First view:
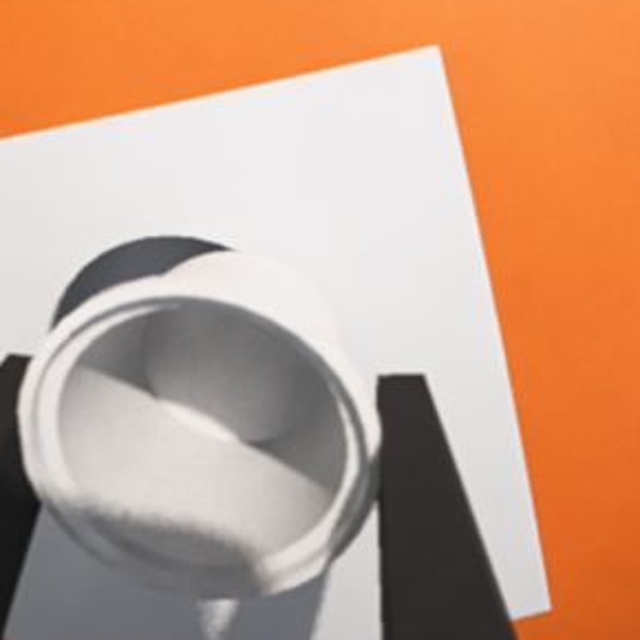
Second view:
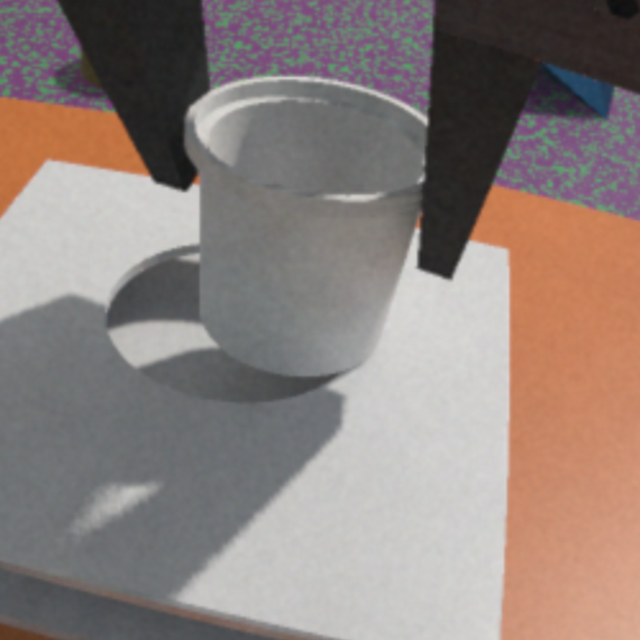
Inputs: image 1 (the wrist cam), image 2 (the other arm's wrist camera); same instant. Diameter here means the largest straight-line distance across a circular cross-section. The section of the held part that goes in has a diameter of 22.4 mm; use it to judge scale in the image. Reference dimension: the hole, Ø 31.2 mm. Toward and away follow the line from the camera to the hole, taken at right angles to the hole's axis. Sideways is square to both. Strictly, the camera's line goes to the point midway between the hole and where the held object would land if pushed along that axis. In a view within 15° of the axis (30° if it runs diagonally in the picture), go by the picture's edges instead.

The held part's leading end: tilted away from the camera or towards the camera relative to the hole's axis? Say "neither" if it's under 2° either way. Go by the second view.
neither

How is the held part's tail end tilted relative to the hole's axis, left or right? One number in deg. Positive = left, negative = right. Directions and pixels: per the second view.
0.1

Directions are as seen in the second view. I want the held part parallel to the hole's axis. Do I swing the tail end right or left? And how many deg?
0.1° right
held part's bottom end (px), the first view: (237, 352)
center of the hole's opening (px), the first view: (180, 373)
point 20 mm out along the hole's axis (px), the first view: (133, 451)
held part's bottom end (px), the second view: (291, 314)
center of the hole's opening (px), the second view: (233, 314)
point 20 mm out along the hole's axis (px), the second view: (248, 171)
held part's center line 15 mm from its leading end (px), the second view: (307, 210)
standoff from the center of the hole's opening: 0.0006 m
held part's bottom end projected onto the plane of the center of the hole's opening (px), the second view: (291, 318)
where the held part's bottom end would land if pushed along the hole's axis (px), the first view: (238, 351)
